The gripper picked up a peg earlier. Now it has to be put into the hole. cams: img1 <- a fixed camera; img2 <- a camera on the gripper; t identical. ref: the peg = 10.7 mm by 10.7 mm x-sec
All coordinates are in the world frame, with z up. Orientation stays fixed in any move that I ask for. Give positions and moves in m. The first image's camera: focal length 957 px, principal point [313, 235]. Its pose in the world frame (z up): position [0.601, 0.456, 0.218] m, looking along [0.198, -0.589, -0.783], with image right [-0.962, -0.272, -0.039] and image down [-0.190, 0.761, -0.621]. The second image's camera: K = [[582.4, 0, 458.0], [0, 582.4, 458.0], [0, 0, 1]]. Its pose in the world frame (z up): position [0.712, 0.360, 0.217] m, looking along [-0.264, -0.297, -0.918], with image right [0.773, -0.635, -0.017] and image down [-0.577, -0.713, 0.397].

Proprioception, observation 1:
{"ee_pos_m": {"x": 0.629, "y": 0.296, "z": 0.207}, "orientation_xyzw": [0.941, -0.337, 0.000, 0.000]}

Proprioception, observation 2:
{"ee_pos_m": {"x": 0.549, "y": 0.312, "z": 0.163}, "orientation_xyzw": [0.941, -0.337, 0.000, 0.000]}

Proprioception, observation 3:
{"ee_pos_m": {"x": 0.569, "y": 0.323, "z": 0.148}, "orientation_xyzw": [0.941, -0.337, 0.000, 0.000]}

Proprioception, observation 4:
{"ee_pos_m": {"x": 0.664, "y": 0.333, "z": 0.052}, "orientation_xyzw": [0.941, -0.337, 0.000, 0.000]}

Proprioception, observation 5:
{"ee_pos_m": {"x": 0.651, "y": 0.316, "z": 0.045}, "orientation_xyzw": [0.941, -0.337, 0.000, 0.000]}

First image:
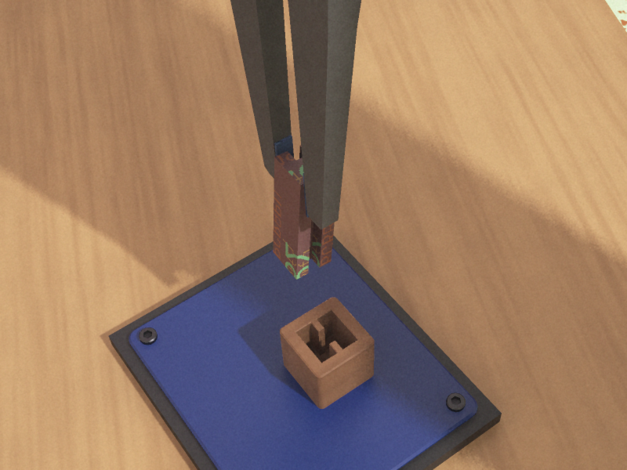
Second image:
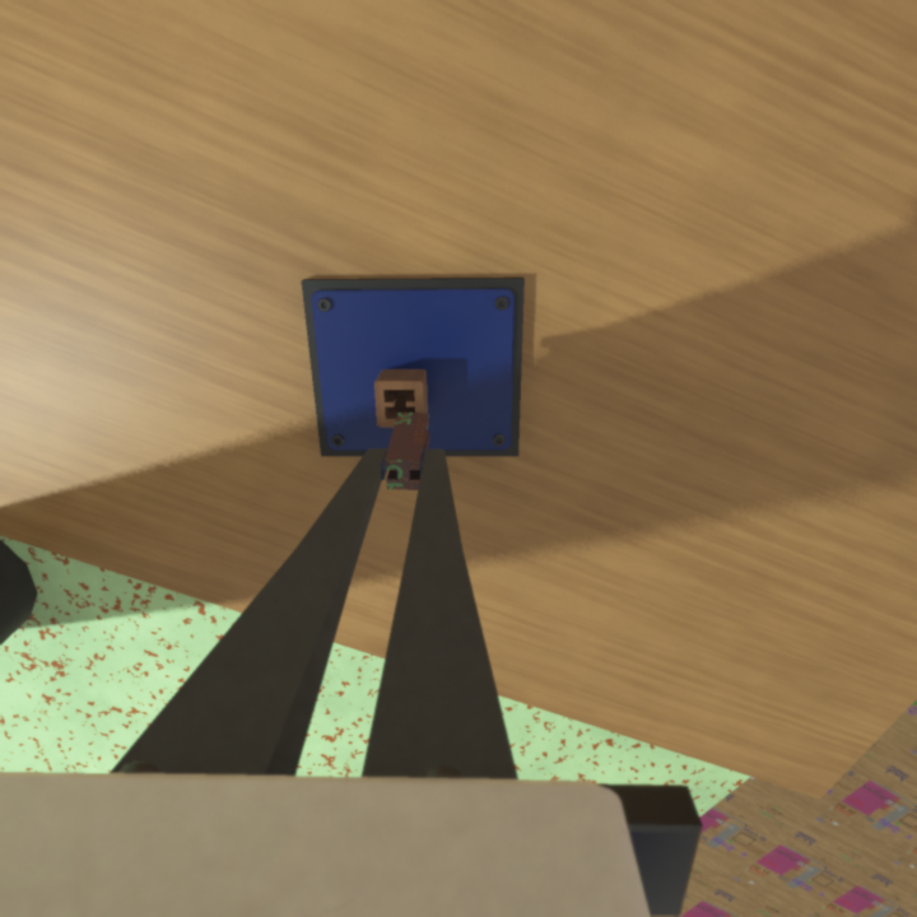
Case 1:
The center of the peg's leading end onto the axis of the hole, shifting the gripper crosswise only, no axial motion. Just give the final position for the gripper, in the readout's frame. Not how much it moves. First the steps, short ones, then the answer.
Now at {"x": 0.651, "y": 0.316, "z": 0.045}
Move by {"x": -0.007, "y": 0.004, "z": 0.000}
x: 0.651 - 0.007 = 0.644
y: 0.316 + 0.004 = 0.320
z: 0.045 + 0.000 = 0.045
So: {"x": 0.644, "y": 0.320, "z": 0.045}
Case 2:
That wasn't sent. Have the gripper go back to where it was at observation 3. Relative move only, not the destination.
{"x": -0.082, "y": 0.007, "z": 0.103}
